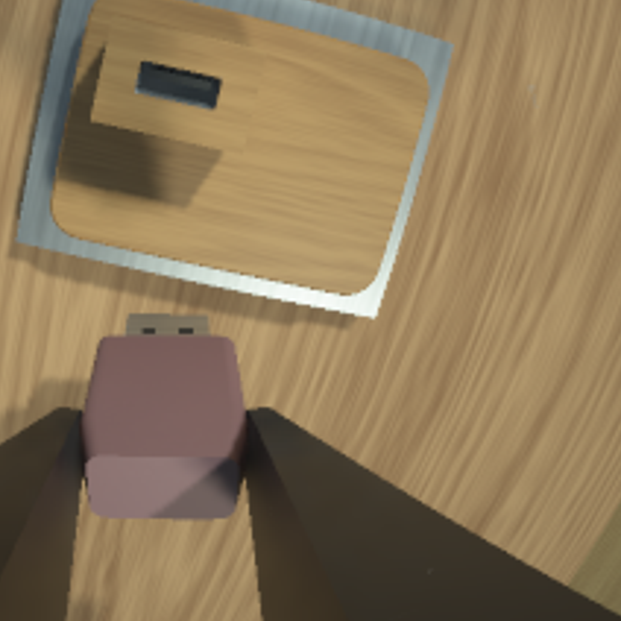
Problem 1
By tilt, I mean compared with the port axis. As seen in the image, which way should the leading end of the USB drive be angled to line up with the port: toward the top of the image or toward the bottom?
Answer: bottom

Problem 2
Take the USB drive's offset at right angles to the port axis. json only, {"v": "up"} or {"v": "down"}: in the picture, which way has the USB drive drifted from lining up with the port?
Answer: {"v": "down"}

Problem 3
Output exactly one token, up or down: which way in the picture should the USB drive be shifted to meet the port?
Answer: up

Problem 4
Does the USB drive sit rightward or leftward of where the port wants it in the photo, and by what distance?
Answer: Leftward, 1.5 mm

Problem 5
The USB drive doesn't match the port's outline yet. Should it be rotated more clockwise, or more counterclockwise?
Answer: It should be rotated more clockwise.

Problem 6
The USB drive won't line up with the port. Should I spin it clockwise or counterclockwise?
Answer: Spin it 13° clockwise.

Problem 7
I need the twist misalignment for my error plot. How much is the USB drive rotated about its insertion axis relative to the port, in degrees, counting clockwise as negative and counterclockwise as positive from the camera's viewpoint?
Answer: 13°
